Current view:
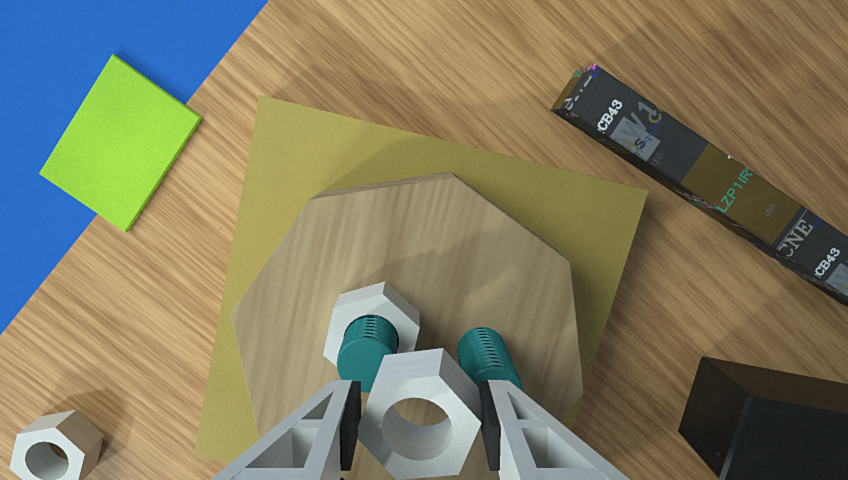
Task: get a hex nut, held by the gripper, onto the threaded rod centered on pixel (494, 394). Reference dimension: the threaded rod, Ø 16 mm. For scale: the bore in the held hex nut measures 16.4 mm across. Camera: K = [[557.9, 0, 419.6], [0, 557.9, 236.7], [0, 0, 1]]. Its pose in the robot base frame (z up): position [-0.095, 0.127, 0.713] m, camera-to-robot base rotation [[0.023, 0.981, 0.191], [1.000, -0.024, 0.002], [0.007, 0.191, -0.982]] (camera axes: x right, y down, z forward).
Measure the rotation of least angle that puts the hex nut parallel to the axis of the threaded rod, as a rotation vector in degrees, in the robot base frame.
[-7, -4, 0]
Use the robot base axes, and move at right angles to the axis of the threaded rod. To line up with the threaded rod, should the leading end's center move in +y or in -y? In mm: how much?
+y, 18.8 mm
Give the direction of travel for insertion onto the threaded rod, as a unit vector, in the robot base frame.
[0.00, 0.00, -1.00]
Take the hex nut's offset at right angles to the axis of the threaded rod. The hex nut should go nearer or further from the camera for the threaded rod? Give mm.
Further, 6.1 mm.
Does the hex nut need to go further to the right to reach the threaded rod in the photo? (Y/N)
Y
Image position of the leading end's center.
[423, 397]
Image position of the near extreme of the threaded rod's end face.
[490, 369]
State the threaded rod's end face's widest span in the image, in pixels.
55 px
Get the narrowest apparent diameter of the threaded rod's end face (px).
50 px
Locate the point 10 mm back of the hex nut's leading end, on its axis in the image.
[418, 420]
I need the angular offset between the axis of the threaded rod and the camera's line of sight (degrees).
28°
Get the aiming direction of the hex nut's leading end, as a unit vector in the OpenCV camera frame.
[0.12, -0.26, 0.96]
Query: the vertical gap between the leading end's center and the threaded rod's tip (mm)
7.3 mm
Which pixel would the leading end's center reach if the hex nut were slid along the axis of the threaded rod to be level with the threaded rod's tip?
[423, 384]
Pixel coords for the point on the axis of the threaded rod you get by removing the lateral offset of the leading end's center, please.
[498, 408]
